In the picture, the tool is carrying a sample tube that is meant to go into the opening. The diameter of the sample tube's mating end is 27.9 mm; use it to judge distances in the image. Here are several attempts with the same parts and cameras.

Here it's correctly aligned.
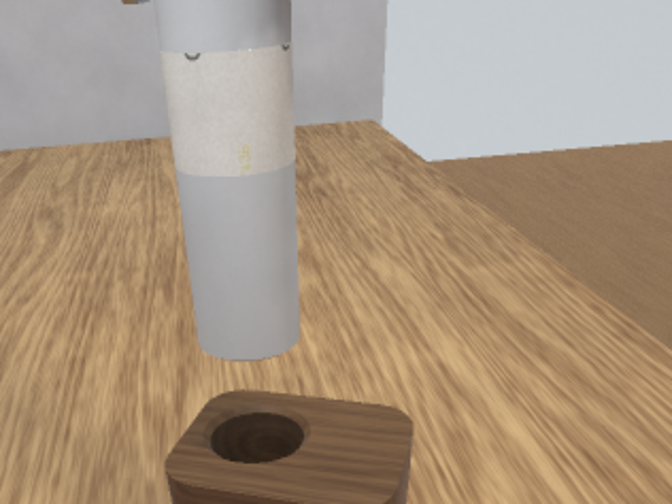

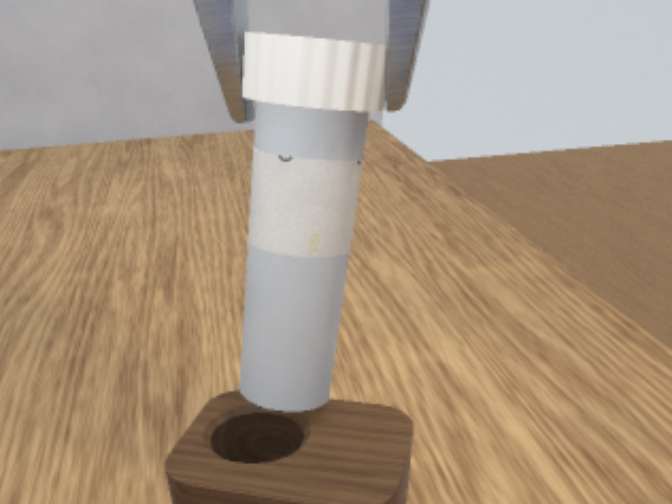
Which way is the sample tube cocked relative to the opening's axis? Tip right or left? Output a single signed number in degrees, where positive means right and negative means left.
-8
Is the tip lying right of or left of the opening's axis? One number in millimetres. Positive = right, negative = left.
9.2

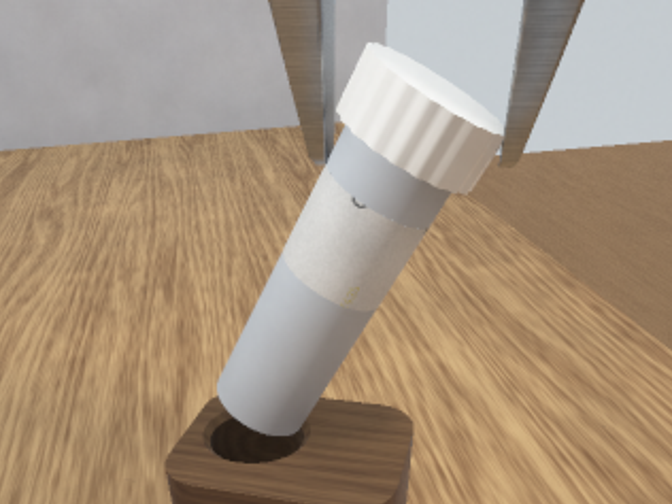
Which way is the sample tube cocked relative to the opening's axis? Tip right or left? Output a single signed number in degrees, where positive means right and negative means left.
-28
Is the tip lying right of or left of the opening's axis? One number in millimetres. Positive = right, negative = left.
1.4

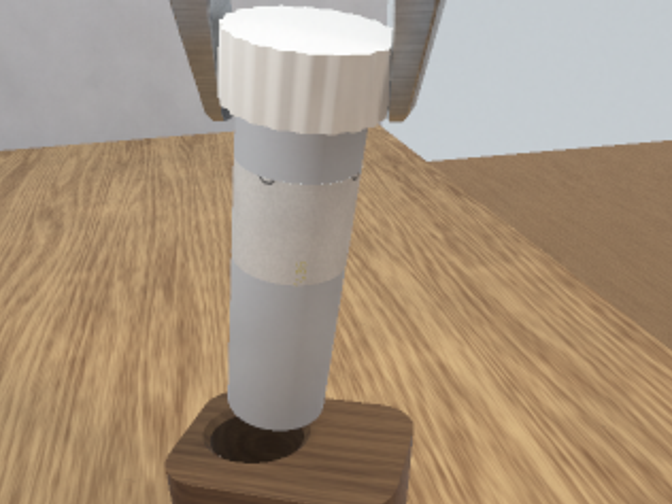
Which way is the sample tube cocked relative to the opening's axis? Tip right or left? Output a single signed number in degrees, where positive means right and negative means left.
-7
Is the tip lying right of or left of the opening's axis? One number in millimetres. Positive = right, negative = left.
6.3

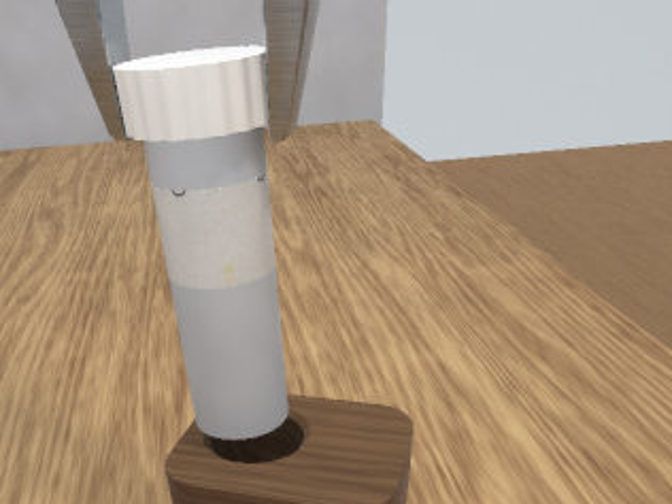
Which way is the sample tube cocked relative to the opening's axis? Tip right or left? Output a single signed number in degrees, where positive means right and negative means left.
2
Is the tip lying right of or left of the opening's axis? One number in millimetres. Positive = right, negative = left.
-3.9

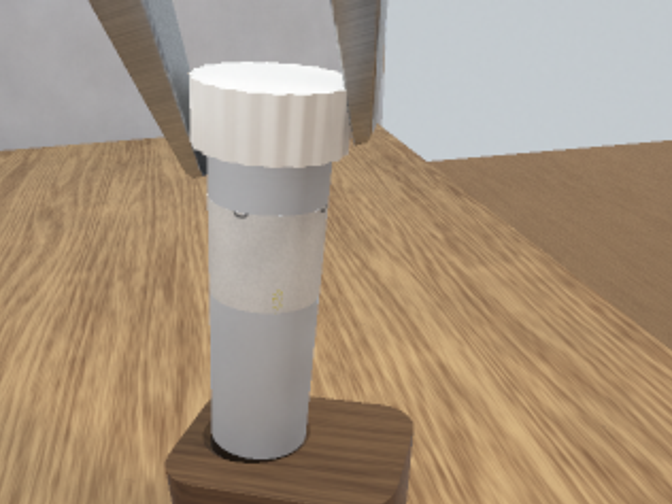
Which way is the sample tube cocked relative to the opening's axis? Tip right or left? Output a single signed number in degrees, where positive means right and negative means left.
-5
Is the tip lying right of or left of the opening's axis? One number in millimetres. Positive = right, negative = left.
0.6

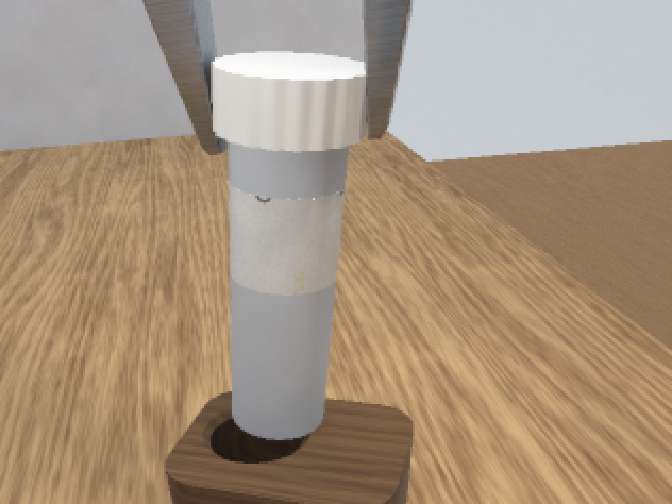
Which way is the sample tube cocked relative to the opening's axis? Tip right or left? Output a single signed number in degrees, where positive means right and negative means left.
-5
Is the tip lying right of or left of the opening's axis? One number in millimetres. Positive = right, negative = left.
6.7

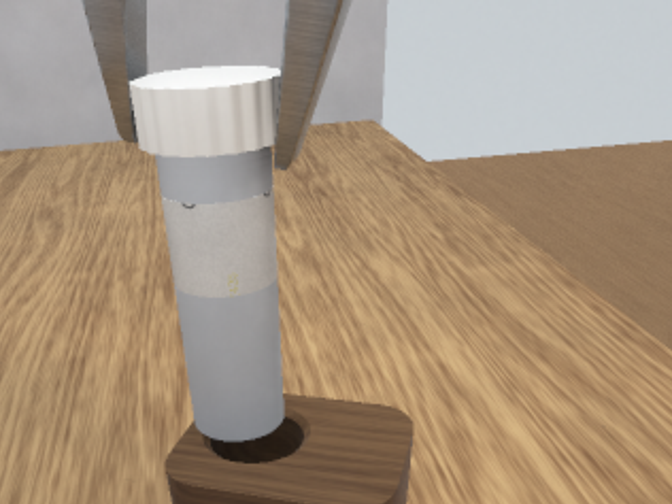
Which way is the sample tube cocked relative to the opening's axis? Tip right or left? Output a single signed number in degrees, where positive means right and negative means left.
0
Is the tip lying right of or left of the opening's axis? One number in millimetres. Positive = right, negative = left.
-4.9
